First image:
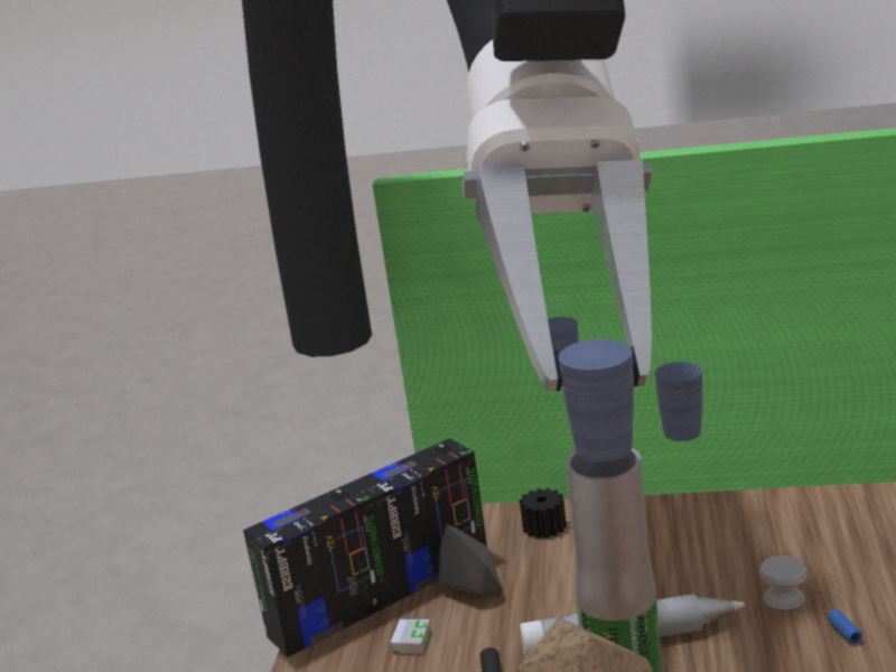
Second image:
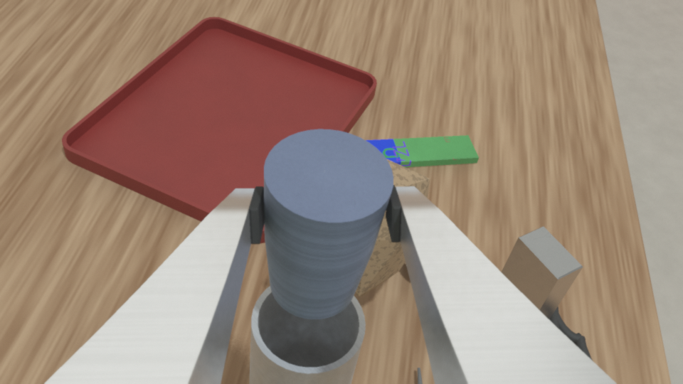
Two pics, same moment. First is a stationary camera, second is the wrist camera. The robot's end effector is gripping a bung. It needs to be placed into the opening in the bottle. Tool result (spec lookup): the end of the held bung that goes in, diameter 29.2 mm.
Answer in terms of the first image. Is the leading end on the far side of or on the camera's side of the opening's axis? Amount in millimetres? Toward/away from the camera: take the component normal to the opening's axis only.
Camera's side, 7 mm
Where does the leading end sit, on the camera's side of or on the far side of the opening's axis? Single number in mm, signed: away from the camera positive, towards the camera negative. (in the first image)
-7
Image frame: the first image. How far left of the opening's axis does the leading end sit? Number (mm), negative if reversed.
-1
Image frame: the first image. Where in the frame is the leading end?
(603, 448)
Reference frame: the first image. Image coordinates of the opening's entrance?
(603, 460)
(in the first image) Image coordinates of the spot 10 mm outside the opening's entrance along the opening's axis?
(601, 441)
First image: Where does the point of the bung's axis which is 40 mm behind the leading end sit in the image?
(596, 364)
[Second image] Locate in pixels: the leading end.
(312, 282)
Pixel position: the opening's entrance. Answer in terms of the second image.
(308, 321)
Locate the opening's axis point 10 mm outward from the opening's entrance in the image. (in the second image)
(311, 301)
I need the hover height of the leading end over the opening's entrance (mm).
10 mm
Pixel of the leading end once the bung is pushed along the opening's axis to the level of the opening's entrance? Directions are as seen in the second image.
(310, 301)
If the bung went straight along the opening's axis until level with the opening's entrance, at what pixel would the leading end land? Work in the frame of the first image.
(605, 468)
